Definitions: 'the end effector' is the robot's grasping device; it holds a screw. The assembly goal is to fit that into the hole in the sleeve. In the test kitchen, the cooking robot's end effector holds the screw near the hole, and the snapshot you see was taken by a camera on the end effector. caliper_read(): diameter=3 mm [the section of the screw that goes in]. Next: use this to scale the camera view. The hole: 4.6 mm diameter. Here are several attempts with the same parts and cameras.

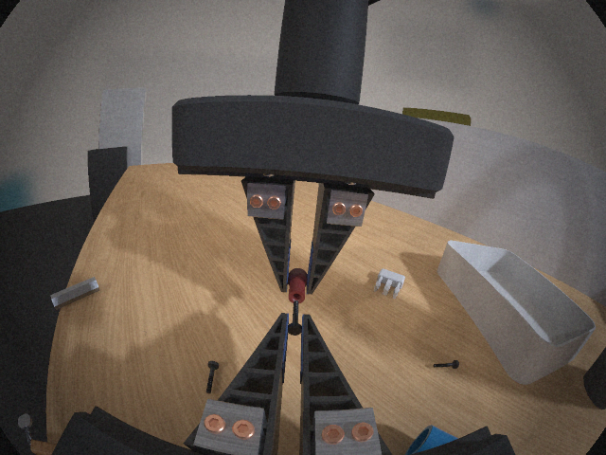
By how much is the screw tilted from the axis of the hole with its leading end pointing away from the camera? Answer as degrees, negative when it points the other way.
0

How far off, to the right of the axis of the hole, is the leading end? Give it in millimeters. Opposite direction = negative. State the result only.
0.0

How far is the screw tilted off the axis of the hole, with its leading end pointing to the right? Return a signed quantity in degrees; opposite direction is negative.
0

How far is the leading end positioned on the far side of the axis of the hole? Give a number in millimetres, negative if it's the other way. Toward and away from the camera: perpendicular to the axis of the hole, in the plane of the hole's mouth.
0.0

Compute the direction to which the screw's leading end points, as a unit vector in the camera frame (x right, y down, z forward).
[0.01, -0.35, 0.94]

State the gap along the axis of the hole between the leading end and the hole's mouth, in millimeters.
4.3

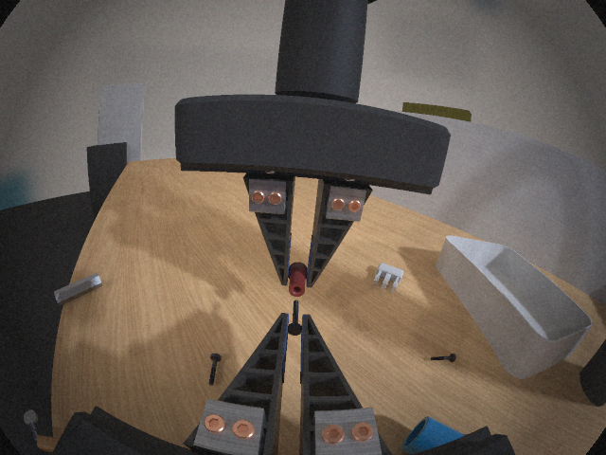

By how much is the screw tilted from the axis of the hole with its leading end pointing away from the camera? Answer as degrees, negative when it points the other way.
0

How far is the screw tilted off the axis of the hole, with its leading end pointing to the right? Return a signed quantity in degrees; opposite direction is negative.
0

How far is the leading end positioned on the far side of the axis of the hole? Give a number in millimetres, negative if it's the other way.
0.7

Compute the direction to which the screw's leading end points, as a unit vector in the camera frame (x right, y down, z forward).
[0.01, -0.38, 0.93]

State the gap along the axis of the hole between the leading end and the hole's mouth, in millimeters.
9.4

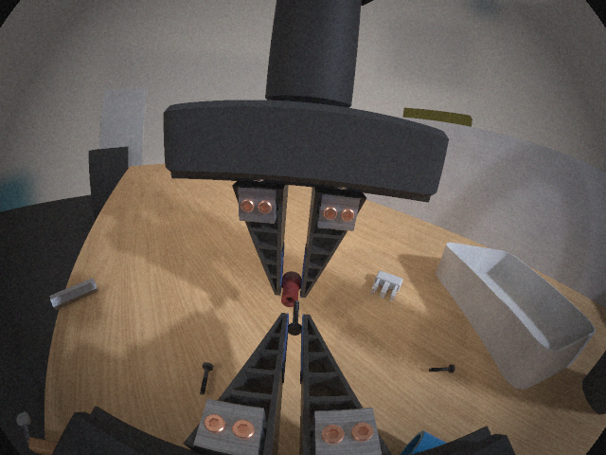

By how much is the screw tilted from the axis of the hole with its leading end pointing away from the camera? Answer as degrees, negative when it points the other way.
0

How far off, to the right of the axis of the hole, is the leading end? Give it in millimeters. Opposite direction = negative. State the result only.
4.1

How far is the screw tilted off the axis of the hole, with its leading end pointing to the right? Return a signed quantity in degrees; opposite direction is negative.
0

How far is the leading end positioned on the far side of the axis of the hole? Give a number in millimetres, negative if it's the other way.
-2.1

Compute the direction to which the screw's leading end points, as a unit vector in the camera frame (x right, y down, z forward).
[0.02, -0.35, 0.94]

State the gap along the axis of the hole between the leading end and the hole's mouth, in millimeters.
3.1

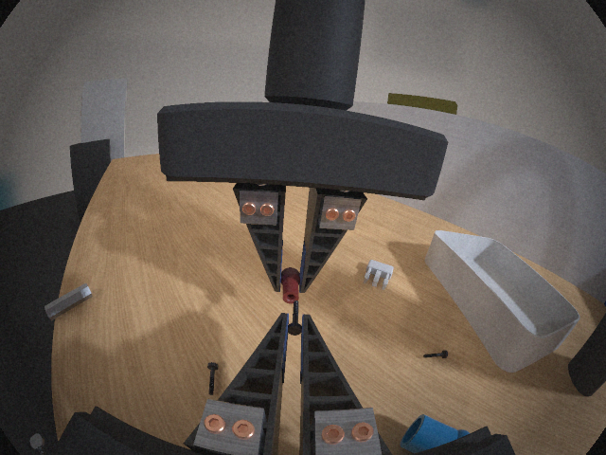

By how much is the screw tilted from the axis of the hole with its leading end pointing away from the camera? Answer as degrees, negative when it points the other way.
4

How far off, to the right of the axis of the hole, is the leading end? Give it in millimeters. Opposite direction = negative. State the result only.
3.1

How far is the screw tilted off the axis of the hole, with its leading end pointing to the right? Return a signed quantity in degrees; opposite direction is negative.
4

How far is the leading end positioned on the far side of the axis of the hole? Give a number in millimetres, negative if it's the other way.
-2.5

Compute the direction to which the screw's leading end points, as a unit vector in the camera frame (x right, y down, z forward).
[0.01, -0.35, 0.94]

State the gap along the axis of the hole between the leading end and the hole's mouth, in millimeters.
6.5

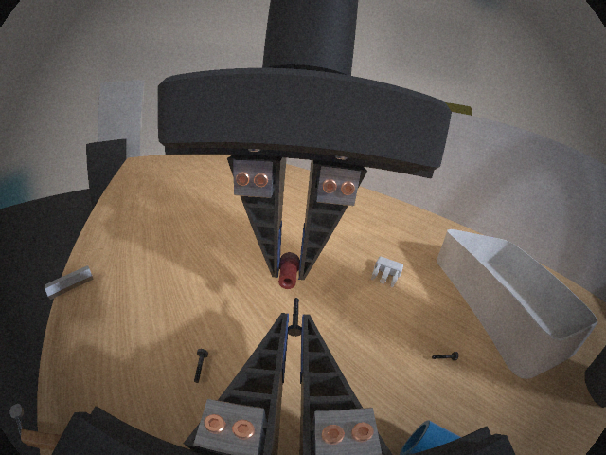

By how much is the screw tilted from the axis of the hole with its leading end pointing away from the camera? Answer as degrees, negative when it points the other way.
-7

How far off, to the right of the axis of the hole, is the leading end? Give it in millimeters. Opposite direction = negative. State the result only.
5.8

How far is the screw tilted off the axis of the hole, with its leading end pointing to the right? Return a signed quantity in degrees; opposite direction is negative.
0

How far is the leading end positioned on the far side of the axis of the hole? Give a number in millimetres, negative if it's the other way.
7.9

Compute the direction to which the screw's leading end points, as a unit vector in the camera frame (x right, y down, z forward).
[0.02, -0.50, 0.87]

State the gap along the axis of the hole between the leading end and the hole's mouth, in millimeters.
4.5
